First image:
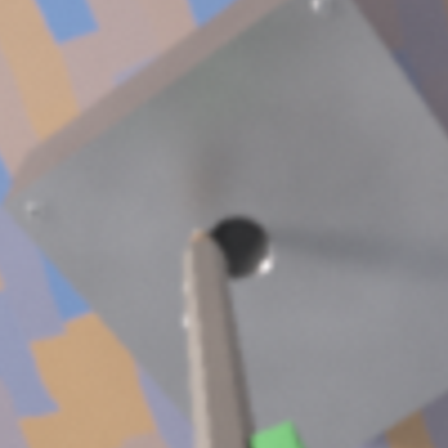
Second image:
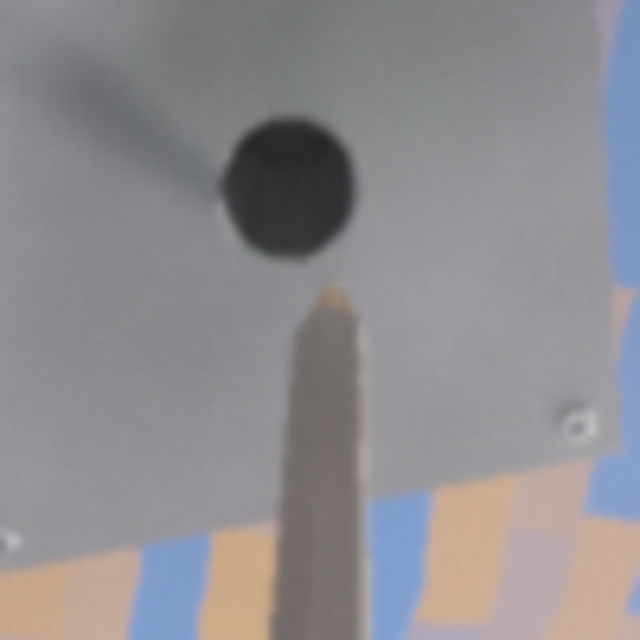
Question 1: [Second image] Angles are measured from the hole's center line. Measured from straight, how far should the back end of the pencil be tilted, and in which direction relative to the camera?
2°, toward the camera
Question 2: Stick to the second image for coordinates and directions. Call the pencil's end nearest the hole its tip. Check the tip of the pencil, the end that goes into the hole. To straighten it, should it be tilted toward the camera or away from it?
Away from it
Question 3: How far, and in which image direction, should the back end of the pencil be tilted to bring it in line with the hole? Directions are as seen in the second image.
3° to the right
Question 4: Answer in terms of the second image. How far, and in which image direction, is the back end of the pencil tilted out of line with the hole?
3° to the left
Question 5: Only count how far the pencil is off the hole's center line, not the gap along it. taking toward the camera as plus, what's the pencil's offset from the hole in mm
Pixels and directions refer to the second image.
-9.4 mm
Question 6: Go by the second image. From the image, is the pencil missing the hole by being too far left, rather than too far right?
No
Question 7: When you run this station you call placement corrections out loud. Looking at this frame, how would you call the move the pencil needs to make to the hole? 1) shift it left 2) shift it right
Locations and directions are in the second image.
1
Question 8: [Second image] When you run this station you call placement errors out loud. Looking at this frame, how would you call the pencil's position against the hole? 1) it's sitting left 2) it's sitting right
2
